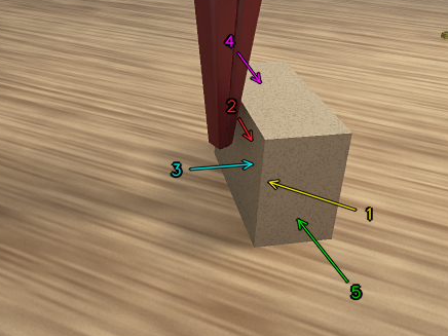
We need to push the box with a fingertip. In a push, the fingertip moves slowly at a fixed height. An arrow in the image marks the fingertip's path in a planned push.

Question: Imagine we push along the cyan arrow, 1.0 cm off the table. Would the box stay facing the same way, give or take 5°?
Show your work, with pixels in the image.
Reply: The push goes from (190, 169) to (251, 164).
In the image, it goes mostly right.
The center of mass is at (270, 145). Projected to the push's height, it's at (267, 174).
The push's line passes above the center of mass.
Pushing right, above the center of mass, turns it clockwise.
Answer: No.
